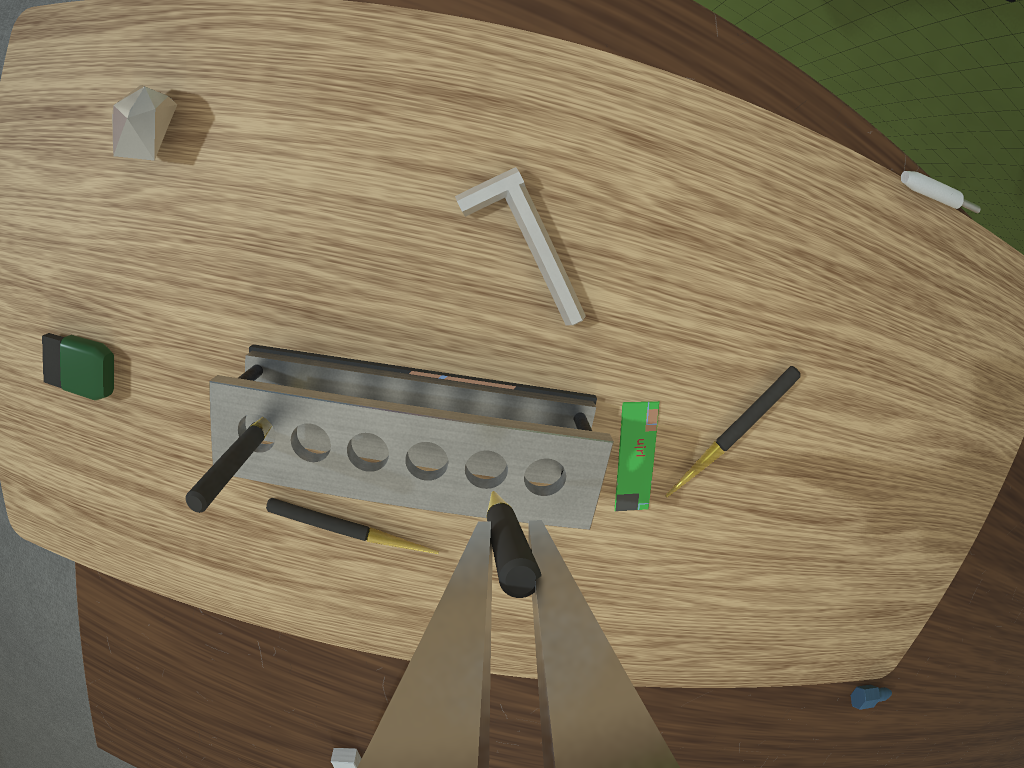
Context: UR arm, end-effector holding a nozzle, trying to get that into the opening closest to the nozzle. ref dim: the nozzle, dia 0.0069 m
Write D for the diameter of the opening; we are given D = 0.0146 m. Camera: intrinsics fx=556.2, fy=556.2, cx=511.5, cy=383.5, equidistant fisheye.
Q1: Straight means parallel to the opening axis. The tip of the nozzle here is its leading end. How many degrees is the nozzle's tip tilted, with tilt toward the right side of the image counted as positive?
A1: -2.5°
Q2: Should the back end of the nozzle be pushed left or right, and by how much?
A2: Left, 2.5°
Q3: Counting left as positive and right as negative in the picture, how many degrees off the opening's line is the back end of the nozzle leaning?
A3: -2.5°
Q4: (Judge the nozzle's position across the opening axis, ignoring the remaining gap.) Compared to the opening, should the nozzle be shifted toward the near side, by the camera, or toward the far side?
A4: Toward the far side, 2.7 mm.
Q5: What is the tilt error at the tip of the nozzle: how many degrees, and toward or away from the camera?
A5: 19.8° away from the camera
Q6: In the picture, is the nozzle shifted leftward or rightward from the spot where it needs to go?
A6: It's shifted rightward.
